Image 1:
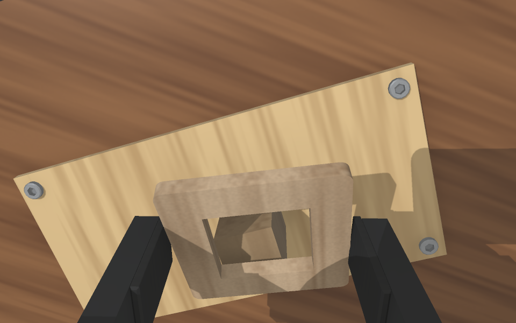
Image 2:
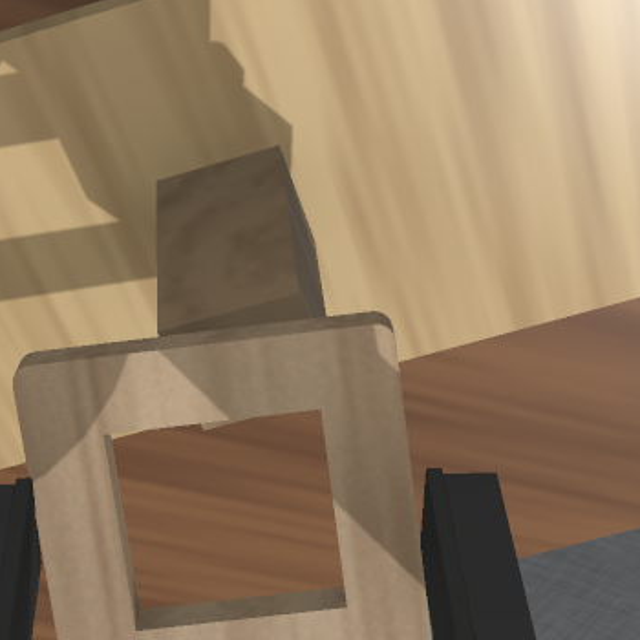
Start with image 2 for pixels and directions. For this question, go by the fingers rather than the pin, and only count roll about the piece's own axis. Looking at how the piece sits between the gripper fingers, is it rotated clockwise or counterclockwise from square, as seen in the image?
Counterclockwise
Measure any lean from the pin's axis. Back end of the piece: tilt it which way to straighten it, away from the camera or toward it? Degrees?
Away from the camera, 21.2°
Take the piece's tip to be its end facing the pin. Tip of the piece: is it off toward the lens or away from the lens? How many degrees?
Away from the lens, 21.2°
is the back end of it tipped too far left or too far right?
left
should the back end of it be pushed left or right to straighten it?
right
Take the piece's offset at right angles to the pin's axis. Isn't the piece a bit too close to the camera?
No
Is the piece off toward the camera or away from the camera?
away from the camera
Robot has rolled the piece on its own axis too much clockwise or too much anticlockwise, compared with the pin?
clockwise
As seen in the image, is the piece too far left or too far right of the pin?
Too far left
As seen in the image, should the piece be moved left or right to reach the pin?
Right
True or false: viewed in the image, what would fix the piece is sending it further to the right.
True
